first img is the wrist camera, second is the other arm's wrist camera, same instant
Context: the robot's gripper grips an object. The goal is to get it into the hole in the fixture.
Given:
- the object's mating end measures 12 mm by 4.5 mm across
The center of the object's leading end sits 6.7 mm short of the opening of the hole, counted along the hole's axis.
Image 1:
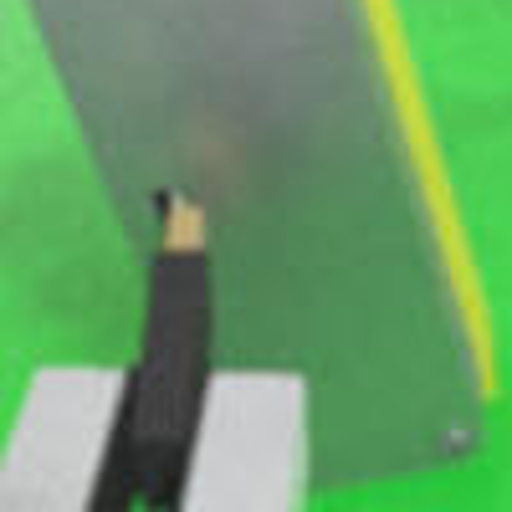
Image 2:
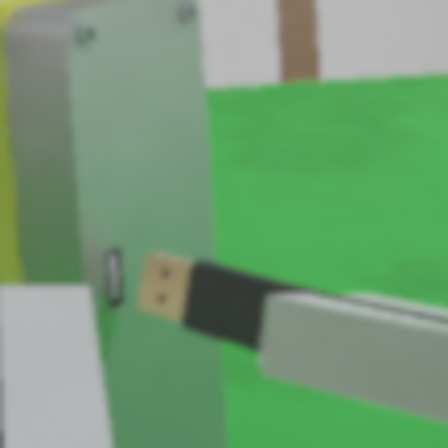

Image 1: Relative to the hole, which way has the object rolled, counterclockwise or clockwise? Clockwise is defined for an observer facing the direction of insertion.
Clockwise
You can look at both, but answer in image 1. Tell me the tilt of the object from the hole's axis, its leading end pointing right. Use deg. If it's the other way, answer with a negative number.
-6
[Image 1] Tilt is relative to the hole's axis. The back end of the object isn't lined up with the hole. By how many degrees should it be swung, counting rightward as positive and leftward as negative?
-6°
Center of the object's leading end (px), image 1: [189, 239]
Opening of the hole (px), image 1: [178, 222]
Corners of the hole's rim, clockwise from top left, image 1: [149, 192], [180, 184], [207, 252], [177, 259]
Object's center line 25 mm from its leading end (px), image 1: [178, 343]
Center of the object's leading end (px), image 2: [147, 279]
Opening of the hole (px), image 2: [114, 279]
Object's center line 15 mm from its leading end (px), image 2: [207, 297]
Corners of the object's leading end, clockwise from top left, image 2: [146, 251], [157, 251], [148, 307], [136, 308]
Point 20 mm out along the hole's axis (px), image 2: [189, 295]
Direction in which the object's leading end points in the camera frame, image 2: [-0.73, -0.10, 0.68]
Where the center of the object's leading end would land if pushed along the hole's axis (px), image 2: [123, 274]
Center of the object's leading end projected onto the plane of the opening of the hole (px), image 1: [195, 217]
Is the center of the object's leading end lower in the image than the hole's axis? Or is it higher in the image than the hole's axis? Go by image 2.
Higher
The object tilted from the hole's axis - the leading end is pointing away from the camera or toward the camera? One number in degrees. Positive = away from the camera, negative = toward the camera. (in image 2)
-5
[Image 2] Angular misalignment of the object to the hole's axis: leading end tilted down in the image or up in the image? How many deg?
3° up
